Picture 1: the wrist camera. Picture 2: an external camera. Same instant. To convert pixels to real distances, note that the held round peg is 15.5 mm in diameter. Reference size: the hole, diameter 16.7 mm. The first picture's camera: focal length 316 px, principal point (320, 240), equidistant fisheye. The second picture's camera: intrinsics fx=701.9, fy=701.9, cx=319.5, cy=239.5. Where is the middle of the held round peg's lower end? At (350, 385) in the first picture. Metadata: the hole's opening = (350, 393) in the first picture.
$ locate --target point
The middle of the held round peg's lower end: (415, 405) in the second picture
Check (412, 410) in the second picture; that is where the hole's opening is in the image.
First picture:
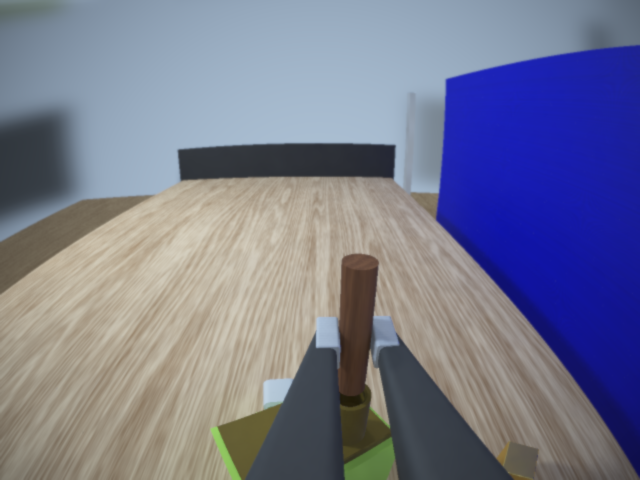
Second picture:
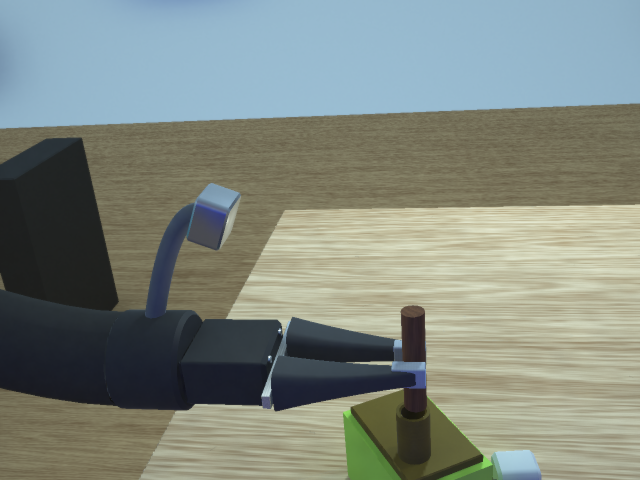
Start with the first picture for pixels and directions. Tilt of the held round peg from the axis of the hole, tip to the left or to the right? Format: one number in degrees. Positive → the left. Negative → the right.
0
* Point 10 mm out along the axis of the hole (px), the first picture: (351, 382)
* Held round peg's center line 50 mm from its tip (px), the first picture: (356, 311)
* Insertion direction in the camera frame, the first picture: [0.00, 0.93, 0.38]
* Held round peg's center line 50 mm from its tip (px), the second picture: (413, 343)
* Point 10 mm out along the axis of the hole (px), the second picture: (412, 398)
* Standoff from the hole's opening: 5 mm
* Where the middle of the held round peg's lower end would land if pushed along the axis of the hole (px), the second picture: (415, 411)
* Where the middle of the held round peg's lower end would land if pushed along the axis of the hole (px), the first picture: (350, 391)
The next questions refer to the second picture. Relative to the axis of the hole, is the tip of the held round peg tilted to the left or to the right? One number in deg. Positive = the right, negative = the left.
0
